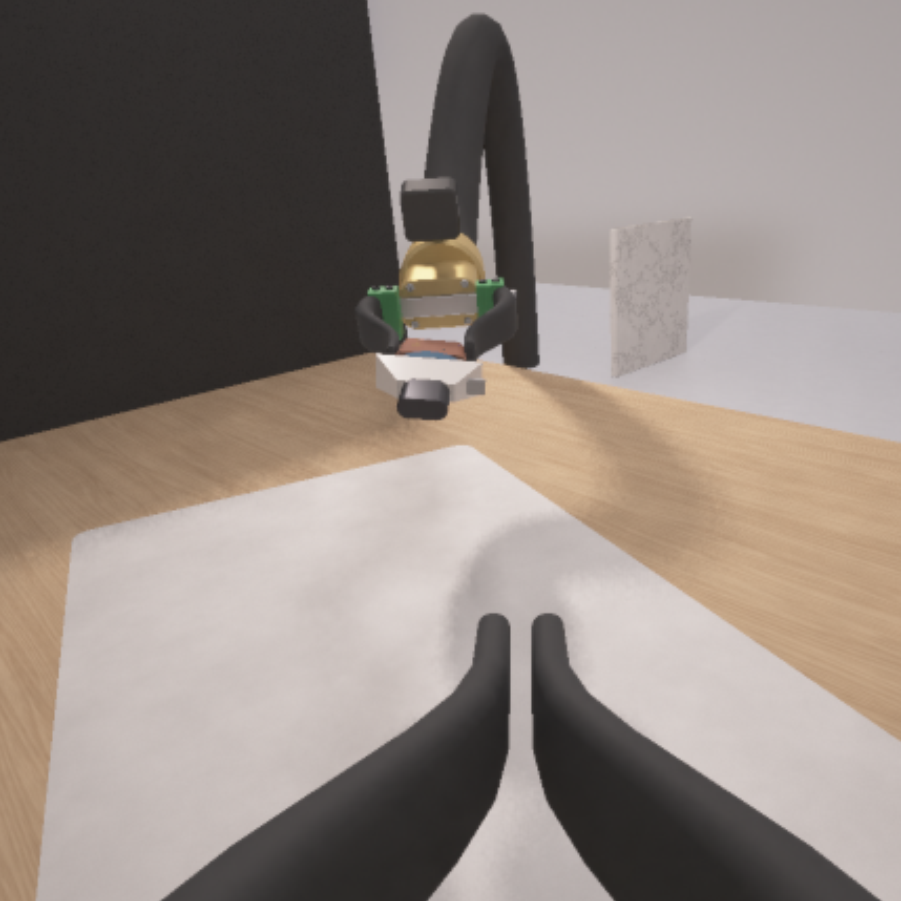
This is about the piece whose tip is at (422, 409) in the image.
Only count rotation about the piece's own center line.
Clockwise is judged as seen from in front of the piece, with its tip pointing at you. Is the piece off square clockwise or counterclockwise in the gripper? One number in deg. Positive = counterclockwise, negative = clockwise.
-9
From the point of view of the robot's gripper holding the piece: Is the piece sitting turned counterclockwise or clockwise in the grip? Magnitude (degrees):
counterclockwise, 9°
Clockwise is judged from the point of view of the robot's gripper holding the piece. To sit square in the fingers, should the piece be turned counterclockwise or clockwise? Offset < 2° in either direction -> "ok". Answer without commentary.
clockwise
